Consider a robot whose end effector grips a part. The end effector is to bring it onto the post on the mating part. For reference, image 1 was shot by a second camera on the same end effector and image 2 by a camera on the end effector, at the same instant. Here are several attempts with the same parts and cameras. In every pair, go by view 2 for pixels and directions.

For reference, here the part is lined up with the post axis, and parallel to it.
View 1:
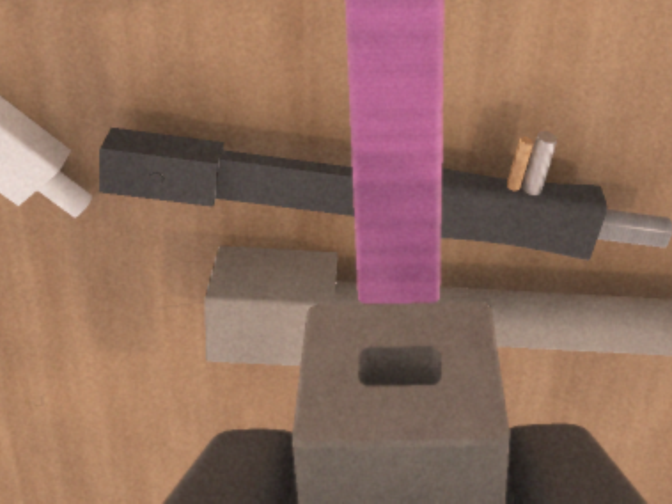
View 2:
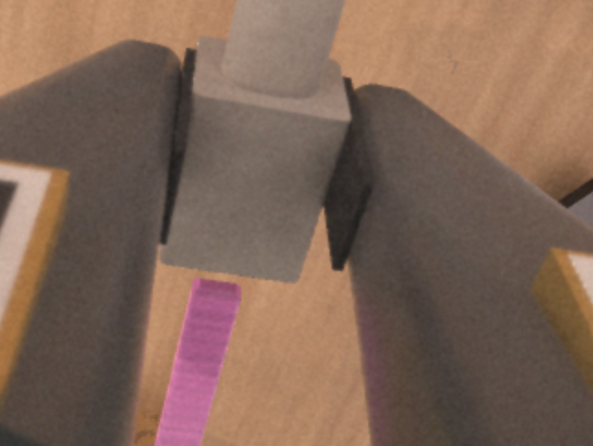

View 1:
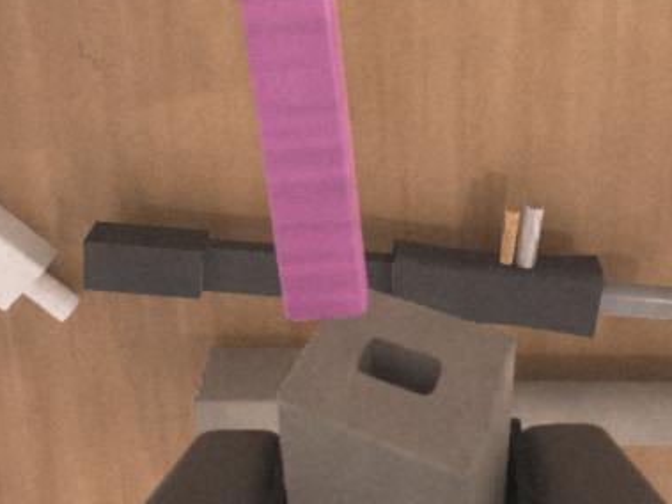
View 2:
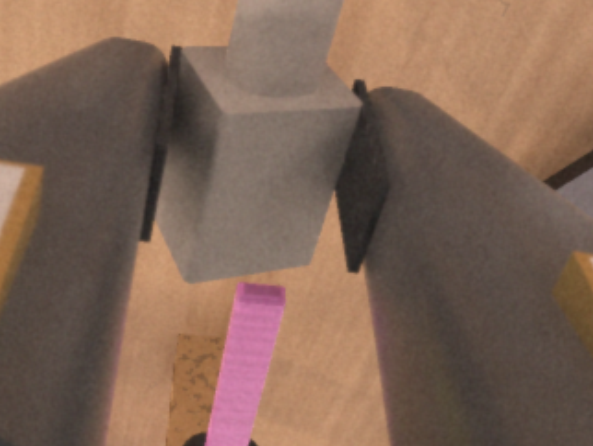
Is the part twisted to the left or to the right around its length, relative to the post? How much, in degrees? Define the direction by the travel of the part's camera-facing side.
23° right
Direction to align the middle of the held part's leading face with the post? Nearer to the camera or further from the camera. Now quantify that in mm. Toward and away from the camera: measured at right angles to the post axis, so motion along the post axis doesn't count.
1 mm nearer
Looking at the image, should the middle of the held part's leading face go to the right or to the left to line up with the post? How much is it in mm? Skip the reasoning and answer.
5 mm right
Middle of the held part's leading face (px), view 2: (230, 237)

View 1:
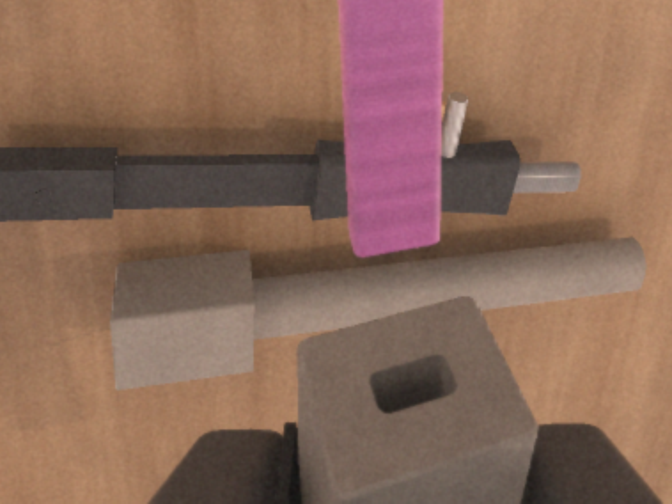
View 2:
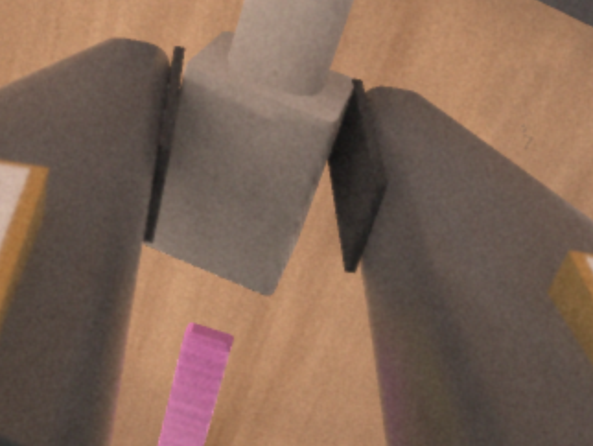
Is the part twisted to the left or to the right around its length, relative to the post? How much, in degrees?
6° left
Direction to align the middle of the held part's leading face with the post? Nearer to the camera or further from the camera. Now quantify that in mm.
0 mm
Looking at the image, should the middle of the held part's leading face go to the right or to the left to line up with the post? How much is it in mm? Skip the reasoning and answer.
1 mm right
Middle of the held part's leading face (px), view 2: (221, 241)

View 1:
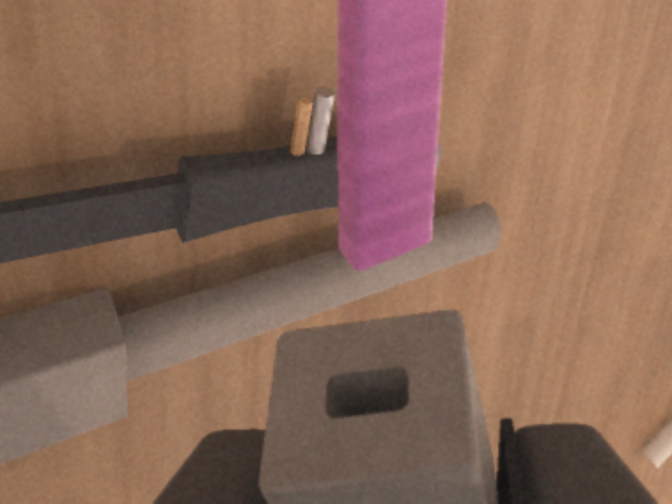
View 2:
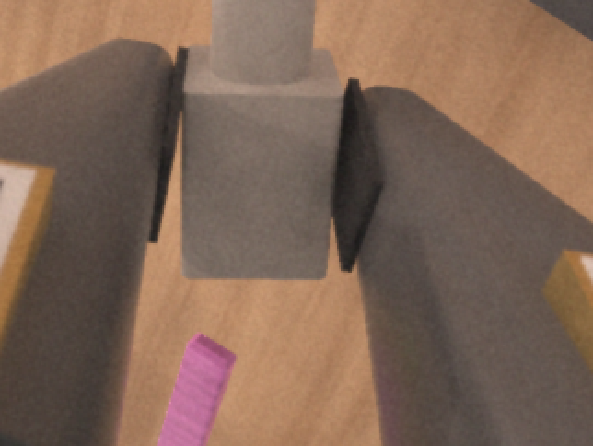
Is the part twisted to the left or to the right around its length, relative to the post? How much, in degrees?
30° right
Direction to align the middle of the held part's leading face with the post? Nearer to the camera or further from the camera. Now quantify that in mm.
1 mm nearer
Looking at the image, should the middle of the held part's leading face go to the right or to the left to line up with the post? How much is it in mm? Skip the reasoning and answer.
1 mm left
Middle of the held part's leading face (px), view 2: (253, 246)

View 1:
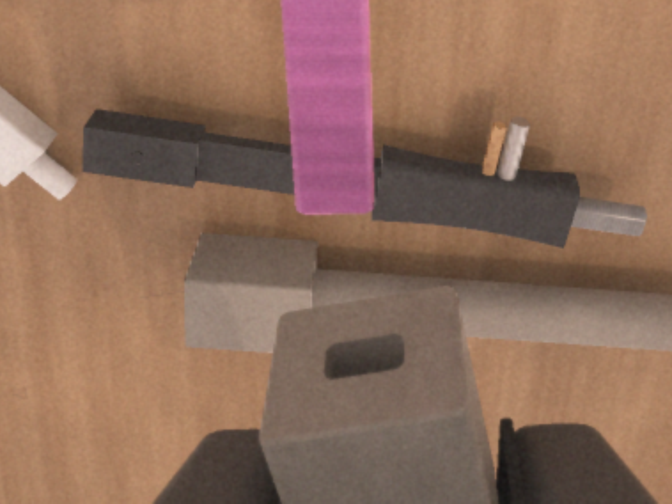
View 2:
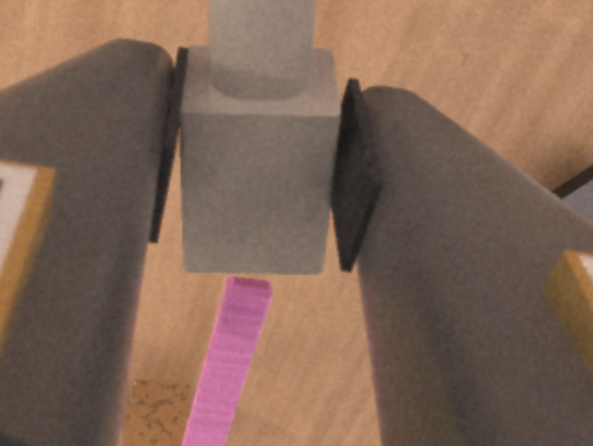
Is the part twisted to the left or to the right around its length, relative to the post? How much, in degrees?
1° left
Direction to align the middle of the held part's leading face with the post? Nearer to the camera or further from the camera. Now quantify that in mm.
4 mm further
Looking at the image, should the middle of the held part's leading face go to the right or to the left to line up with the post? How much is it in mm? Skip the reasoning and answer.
1 mm right
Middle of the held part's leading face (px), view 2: (254, 235)

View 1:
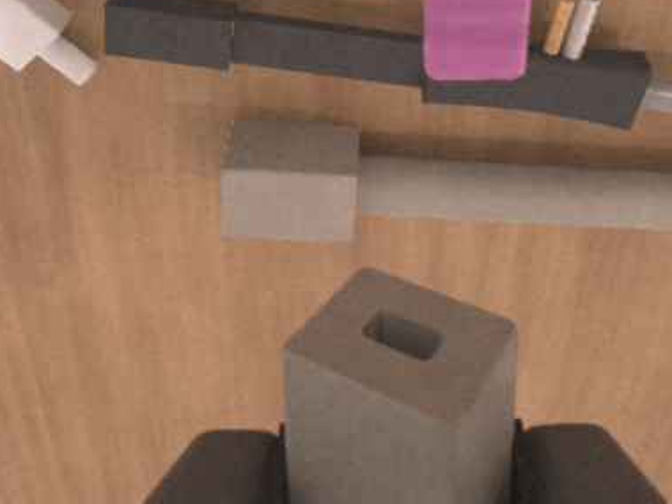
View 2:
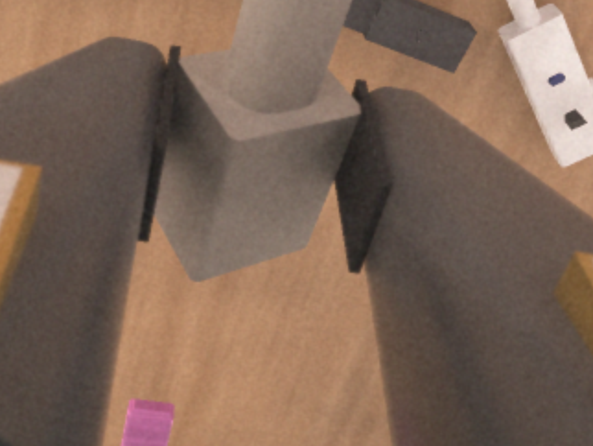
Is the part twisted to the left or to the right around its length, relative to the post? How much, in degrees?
31° right
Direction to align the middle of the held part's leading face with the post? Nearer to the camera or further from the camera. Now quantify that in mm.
3 mm nearer
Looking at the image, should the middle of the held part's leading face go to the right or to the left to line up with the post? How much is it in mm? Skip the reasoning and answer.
4 mm left
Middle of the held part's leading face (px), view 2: (227, 225)
